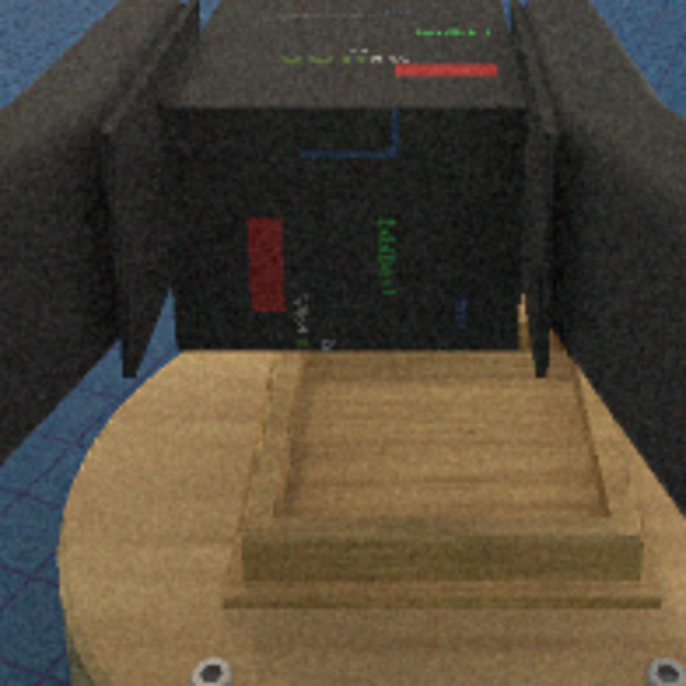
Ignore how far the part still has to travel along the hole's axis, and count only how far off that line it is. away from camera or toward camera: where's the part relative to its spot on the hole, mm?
toward camera, 2.0 mm
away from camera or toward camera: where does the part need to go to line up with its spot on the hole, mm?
away from camera, 2.0 mm
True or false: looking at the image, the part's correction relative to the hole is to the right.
True
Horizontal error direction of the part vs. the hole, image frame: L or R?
L
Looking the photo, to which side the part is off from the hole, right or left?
Left
